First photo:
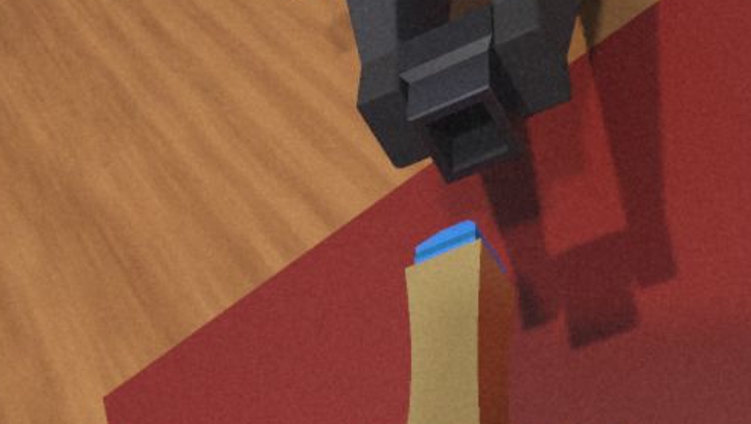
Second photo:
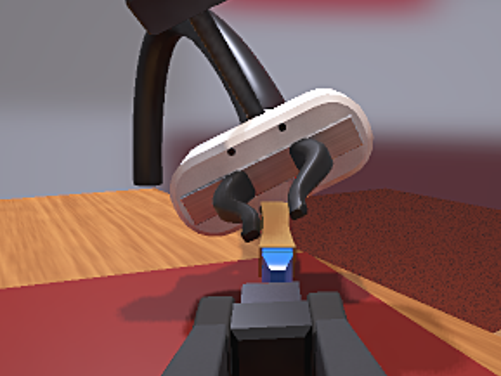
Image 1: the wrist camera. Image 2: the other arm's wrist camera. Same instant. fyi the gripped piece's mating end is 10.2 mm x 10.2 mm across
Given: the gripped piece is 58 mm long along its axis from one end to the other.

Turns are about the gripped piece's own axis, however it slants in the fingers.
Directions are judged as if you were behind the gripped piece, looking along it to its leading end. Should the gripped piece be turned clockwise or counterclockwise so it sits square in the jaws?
Clockwise

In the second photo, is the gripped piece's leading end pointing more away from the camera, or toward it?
Toward

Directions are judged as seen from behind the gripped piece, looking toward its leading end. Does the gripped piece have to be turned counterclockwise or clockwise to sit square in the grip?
Clockwise

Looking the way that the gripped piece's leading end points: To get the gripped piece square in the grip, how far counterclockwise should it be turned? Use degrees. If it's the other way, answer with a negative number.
-28
